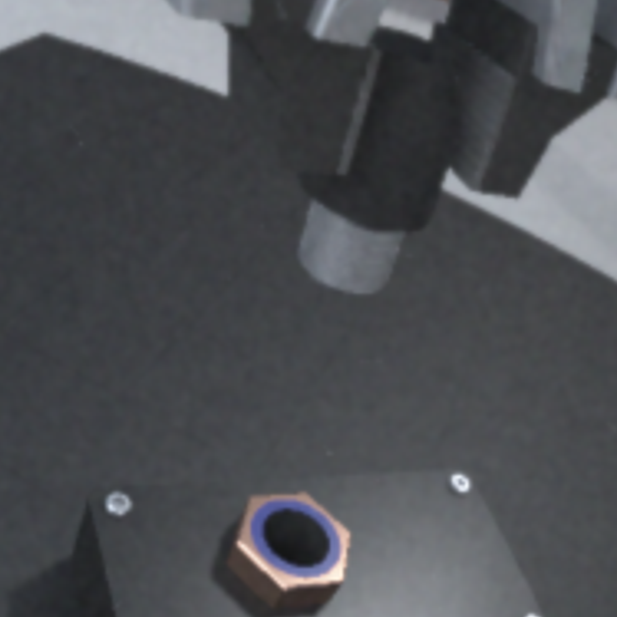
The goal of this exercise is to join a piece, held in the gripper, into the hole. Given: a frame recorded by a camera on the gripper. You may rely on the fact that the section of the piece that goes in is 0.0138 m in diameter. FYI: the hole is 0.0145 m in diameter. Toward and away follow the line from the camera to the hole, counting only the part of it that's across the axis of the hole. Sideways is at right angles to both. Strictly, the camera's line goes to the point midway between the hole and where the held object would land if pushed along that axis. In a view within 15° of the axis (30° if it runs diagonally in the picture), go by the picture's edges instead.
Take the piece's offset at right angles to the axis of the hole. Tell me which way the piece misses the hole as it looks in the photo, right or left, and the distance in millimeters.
Left, 12 millimeters
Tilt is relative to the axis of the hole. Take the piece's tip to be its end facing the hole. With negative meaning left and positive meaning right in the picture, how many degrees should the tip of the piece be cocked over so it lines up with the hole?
-2°
